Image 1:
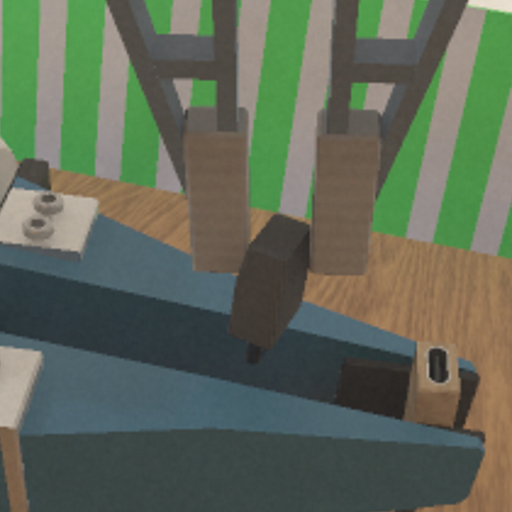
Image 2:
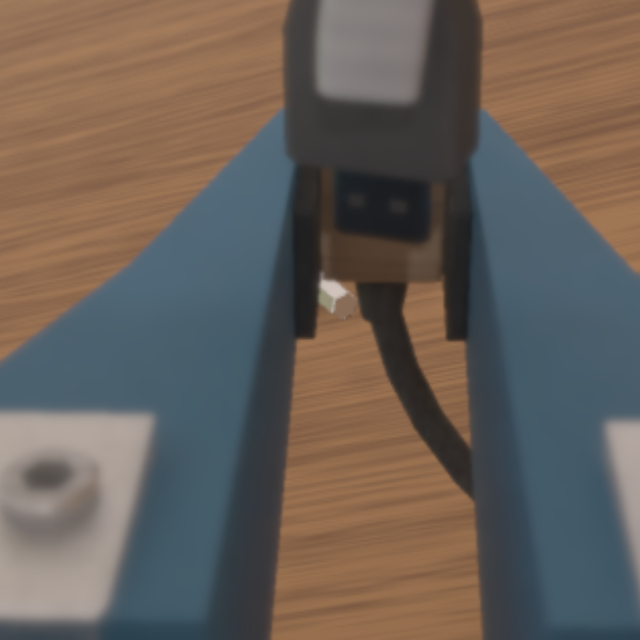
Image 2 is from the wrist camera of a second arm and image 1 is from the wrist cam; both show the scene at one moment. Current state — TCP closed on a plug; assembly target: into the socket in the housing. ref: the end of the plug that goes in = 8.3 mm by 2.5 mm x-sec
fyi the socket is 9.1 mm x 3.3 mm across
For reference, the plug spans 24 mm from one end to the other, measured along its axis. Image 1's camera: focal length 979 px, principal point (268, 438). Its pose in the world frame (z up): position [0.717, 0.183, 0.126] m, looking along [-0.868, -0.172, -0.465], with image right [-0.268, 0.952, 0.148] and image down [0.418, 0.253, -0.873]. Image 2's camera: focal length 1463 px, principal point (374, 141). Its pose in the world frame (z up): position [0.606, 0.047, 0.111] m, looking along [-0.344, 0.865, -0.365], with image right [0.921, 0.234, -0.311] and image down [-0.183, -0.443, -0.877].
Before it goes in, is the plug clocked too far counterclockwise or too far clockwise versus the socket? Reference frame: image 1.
clockwise
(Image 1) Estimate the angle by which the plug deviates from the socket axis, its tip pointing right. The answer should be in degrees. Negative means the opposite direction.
-7
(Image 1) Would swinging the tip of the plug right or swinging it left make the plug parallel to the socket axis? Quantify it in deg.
Right, 7°
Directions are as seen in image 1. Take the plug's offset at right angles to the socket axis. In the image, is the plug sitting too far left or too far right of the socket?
Left
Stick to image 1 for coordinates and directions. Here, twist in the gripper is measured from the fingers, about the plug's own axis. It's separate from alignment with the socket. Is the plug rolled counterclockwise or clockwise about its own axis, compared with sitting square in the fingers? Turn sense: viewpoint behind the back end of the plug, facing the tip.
Clockwise
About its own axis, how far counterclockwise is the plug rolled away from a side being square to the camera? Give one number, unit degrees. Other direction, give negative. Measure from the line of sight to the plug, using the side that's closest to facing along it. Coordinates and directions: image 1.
-16
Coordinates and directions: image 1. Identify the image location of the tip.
(259, 351)
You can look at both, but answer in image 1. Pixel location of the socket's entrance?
(438, 365)
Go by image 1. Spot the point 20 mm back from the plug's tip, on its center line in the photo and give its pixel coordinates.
(276, 257)
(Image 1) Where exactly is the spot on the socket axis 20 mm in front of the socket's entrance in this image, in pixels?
(456, 270)
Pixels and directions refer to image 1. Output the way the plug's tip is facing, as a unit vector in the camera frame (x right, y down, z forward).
[-0.15, 0.68, 0.72]
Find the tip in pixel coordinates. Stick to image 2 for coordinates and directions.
(381, 234)
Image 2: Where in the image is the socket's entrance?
(384, 71)
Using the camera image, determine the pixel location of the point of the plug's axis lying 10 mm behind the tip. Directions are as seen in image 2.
(382, 121)
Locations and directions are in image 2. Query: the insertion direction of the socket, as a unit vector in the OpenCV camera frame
[-0.01, 0.87, 0.49]
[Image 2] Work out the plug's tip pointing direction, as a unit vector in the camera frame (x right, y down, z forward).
[-0.01, 0.93, 0.37]
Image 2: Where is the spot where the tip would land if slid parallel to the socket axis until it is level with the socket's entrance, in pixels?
(381, 238)
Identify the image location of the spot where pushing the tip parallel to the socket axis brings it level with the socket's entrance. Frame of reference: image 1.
(258, 352)
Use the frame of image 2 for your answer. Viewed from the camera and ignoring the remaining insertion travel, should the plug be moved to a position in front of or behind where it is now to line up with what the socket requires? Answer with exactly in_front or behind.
behind
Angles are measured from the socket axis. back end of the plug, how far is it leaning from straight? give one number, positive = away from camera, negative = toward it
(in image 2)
+7°
